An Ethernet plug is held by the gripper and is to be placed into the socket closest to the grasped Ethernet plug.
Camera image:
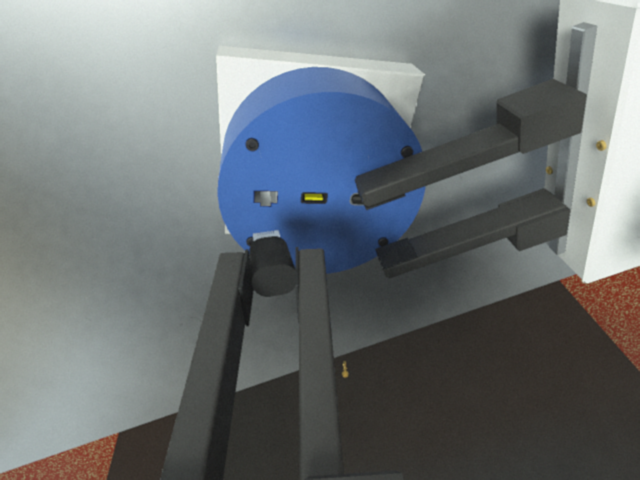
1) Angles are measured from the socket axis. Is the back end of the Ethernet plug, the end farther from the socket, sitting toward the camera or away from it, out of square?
Toward the camera
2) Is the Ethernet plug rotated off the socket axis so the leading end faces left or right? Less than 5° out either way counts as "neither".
neither
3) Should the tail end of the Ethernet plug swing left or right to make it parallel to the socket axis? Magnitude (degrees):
3° left
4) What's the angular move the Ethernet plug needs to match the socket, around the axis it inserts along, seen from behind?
8 degrees clockwise
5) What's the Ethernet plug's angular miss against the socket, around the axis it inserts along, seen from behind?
8 degrees counterclockwise
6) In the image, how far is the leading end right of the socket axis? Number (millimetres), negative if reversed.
-0.7
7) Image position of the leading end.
x=266, y=238
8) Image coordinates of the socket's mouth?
x=265, y=197
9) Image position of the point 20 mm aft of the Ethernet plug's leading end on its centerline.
x=269, y=253
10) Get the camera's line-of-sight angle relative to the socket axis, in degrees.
32
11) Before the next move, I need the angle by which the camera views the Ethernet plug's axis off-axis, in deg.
18
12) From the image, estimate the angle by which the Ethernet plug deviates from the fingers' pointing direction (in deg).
19
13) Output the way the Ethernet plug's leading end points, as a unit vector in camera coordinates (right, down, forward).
[-0.20, -0.31, 0.93]
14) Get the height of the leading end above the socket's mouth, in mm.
35.5
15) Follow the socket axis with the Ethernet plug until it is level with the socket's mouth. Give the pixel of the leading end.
x=264, y=197
